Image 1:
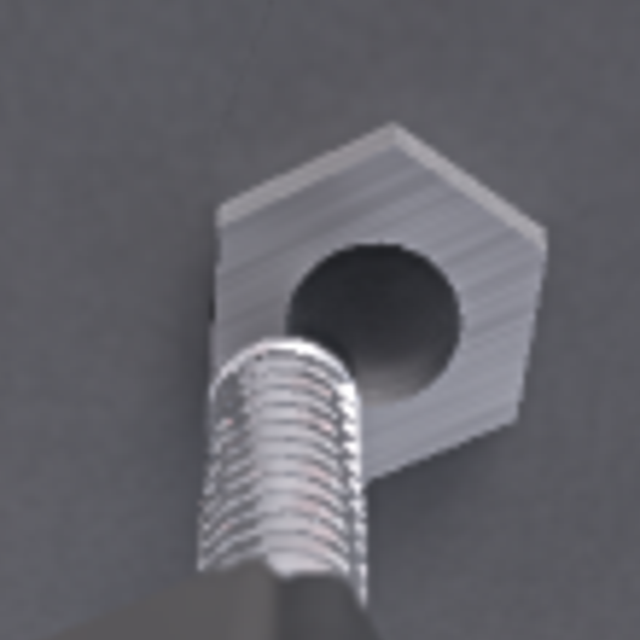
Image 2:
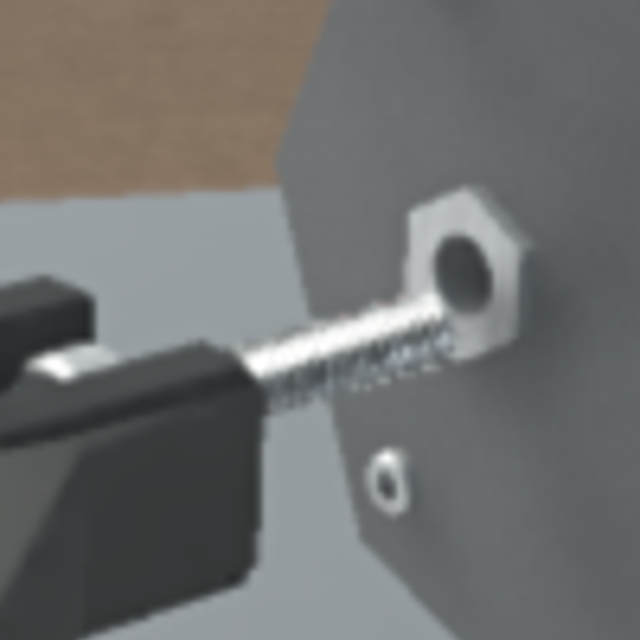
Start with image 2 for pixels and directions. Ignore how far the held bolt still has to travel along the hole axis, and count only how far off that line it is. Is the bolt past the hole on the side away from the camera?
Yes

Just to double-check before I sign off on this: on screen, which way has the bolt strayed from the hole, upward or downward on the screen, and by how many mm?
Downward, 3 mm
